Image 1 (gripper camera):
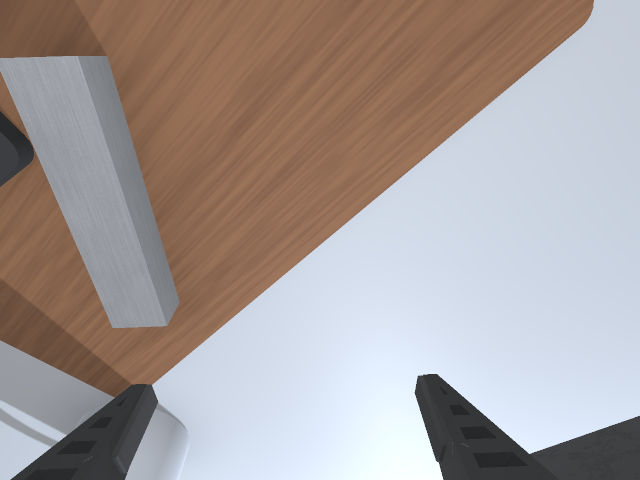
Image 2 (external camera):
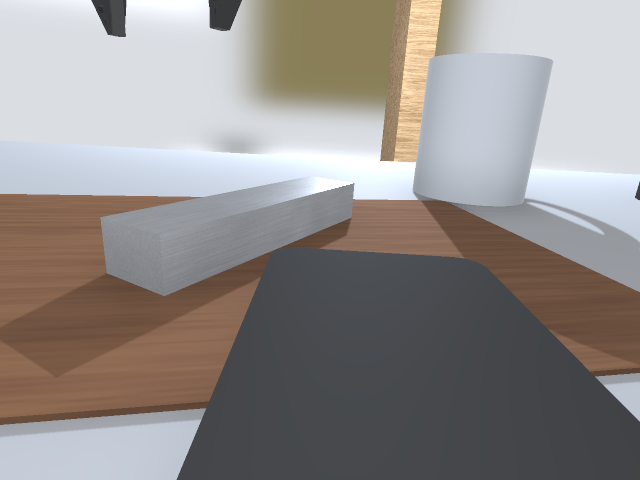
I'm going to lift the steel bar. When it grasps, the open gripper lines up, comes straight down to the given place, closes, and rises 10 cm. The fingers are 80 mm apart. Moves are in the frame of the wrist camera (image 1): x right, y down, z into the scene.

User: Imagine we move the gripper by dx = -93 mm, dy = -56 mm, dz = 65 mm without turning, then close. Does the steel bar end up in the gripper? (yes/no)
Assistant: yes
